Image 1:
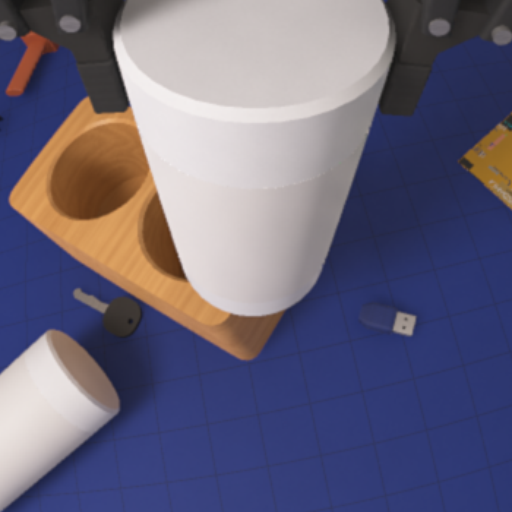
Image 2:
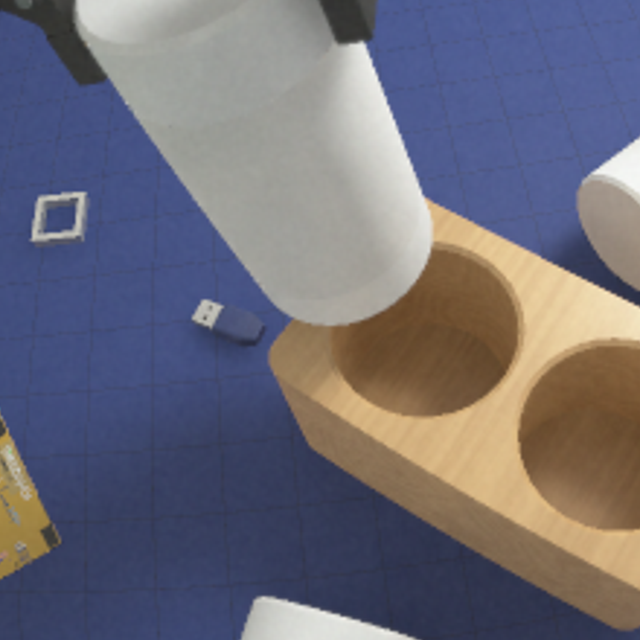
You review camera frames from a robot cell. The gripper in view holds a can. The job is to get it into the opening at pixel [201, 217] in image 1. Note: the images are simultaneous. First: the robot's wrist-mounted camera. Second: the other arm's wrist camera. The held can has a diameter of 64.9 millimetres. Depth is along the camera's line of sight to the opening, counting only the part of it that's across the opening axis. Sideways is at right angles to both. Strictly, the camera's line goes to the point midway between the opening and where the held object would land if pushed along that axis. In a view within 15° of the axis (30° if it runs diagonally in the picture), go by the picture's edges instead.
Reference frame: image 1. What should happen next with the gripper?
Swing the can's back end 9° to the left and 5° away from the viewer, pivoting on its leading end. Shift the can 14.3 mm to the left and 35.0 mm away from the viewer. Then push it straight in.
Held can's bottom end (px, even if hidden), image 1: (252, 248)
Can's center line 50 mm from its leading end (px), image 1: (253, 192)
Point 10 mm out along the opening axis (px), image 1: (196, 207)
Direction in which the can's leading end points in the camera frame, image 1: [-0.02, 0.35, 0.94]
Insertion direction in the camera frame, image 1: [0.16, 0.35, 0.92]
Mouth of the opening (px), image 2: (423, 326)
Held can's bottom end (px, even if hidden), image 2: (344, 246)
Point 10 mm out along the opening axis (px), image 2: (422, 313)
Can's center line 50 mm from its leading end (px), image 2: (297, 161)
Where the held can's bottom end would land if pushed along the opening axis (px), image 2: (348, 263)
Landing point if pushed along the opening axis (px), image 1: (257, 258)

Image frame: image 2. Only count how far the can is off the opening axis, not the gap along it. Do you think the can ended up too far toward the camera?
No

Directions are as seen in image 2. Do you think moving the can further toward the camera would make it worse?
No
